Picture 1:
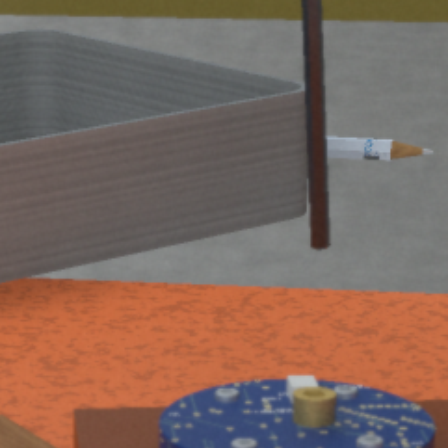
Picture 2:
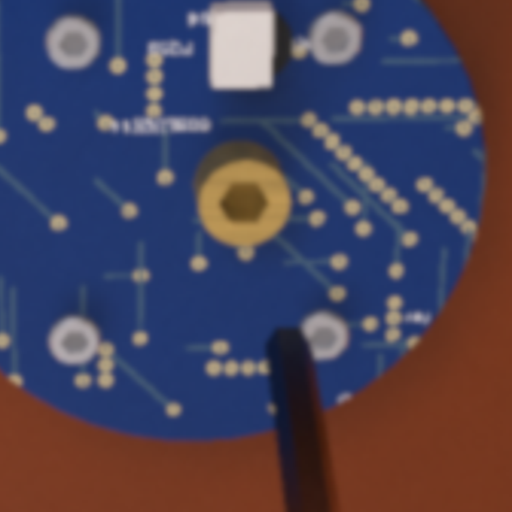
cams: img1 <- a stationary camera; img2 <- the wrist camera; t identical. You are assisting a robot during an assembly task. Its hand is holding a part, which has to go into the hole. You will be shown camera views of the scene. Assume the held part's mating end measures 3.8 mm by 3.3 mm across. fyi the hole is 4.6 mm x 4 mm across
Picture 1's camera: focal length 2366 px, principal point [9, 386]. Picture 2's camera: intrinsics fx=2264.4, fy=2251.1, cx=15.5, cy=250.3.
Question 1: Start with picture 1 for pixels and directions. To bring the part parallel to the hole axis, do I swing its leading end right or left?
Left

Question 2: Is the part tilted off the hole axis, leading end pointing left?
No
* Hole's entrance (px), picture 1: [314, 393]
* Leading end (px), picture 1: [320, 247]
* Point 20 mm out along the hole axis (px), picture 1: [316, 295]
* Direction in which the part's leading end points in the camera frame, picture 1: [0.08, 0.94, 0.32]
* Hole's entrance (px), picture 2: [244, 203]
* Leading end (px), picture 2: [288, 344]
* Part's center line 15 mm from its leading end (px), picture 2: [300, 428]
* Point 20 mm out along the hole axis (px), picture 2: [269, 289]
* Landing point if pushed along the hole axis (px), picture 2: [248, 209]
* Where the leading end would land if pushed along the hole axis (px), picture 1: [317, 394]

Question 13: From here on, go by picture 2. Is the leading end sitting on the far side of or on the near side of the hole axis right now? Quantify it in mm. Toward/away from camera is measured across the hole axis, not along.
0.7 mm to the far side
